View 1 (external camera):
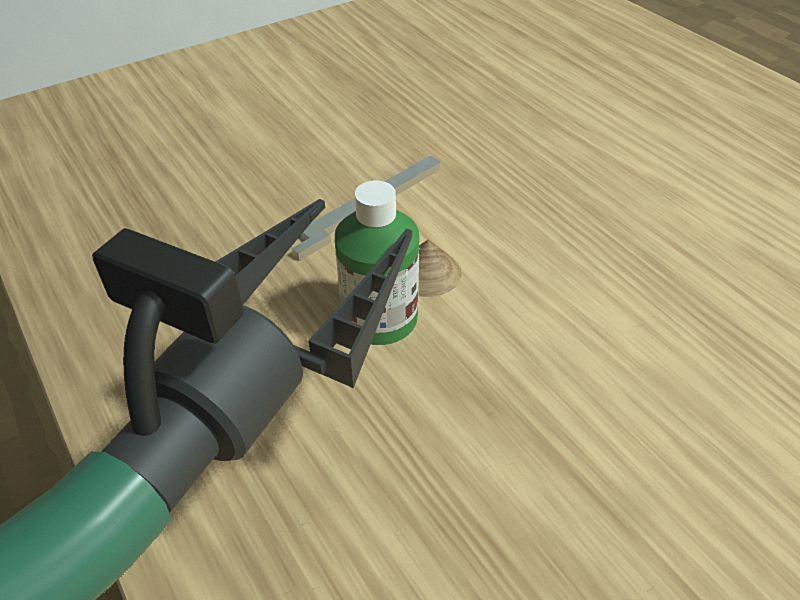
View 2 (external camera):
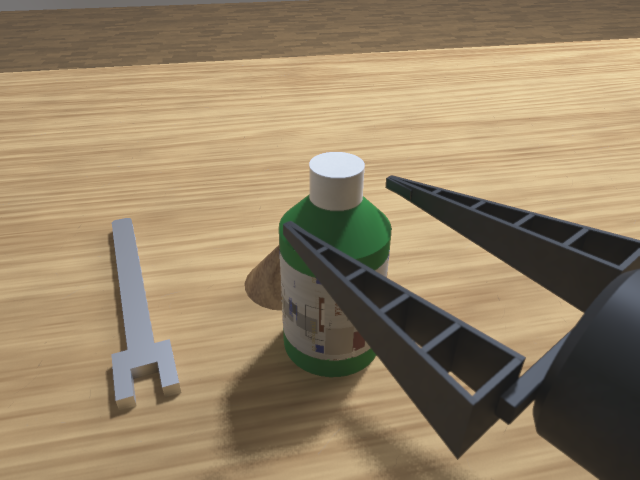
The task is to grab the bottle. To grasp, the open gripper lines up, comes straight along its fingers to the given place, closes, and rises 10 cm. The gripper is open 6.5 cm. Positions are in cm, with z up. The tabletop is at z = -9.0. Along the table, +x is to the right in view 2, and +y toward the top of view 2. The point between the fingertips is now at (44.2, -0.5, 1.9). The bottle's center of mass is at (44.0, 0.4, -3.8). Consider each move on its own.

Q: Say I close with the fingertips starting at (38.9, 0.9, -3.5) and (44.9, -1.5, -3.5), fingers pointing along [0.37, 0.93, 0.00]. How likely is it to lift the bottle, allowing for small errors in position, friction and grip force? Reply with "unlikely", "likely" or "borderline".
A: unlikely

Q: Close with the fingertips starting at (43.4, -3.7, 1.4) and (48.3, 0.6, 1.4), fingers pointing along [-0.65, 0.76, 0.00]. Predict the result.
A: The fingers miss it, and close on air.
